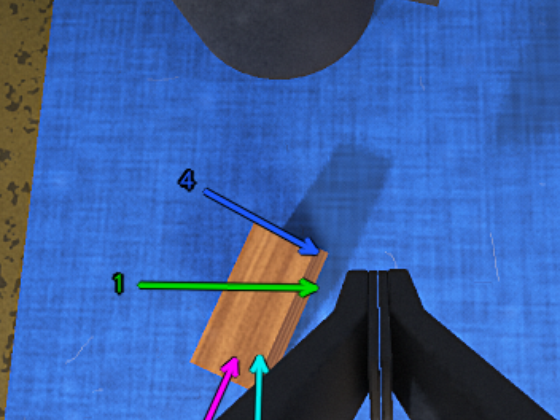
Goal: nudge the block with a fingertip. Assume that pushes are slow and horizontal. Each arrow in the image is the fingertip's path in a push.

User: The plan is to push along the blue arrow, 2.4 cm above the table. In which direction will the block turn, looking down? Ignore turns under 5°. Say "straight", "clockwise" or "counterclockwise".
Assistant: clockwise
